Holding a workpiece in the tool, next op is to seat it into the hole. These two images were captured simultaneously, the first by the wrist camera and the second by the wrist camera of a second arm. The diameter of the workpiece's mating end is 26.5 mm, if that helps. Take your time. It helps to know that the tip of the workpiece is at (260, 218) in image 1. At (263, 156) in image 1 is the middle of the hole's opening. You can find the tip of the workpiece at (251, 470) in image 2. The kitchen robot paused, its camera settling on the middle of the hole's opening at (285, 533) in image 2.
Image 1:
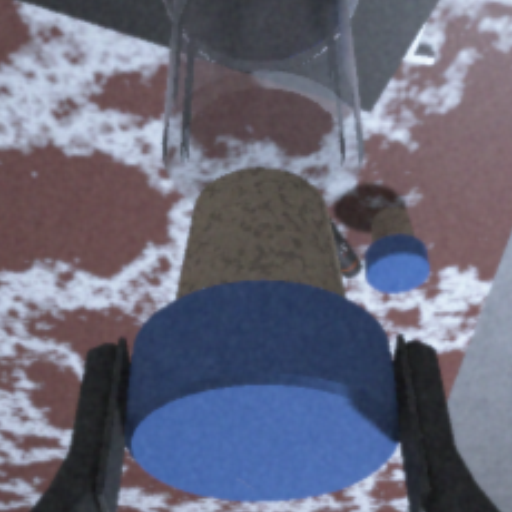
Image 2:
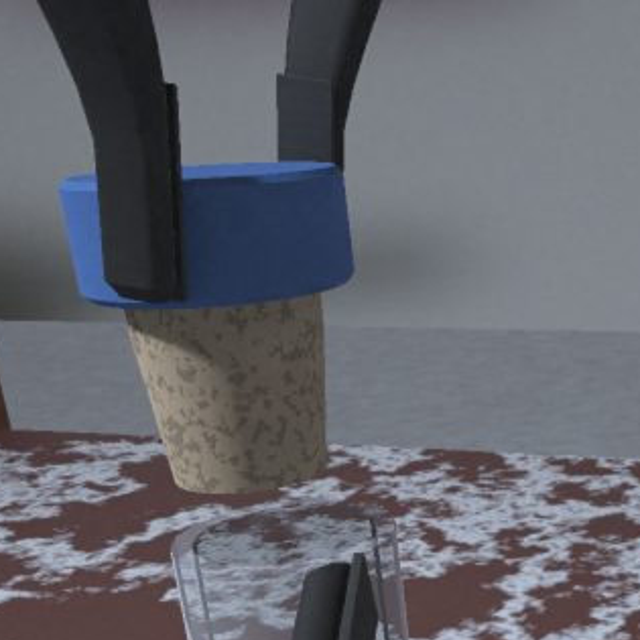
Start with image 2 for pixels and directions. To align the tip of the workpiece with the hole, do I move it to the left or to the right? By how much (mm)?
3.4 mm right
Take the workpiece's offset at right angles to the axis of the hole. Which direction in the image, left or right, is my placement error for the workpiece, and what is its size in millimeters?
Left, 3.4 mm
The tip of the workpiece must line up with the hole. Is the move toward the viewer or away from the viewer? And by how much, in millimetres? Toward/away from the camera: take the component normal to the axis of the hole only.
2.9 mm toward
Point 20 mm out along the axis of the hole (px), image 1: (264, 249)
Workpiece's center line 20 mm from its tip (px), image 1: (261, 317)
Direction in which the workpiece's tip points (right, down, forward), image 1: [-0.01, -0.85, 0.53]
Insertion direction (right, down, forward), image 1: [-0.01, -0.85, 0.53]
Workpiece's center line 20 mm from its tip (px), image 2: (230, 336)
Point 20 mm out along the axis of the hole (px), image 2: (265, 404)
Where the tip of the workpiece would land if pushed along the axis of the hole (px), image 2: (261, 530)
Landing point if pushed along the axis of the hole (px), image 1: (260, 176)
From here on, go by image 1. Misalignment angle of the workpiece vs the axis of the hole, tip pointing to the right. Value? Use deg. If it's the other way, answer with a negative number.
0
